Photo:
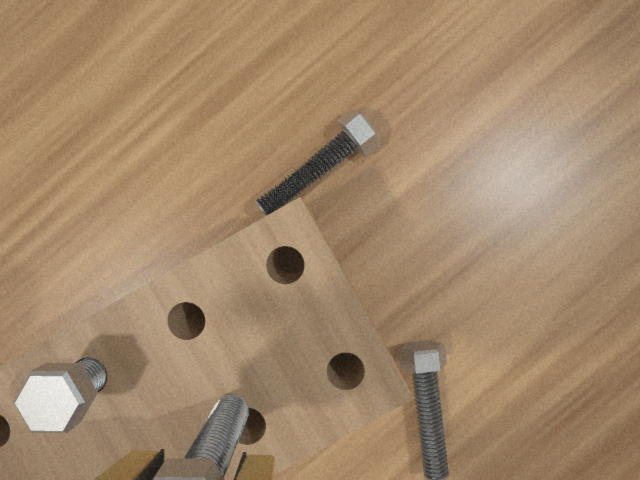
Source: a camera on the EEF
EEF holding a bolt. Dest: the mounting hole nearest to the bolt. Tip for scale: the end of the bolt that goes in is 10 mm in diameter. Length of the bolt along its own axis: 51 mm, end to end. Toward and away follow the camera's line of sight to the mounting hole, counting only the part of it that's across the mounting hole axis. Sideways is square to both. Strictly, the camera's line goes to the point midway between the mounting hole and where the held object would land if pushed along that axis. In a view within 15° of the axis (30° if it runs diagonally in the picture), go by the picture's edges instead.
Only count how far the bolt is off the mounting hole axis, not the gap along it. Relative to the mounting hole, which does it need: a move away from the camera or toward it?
away
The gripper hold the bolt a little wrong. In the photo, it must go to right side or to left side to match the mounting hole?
Right side
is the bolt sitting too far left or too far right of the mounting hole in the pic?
too far left
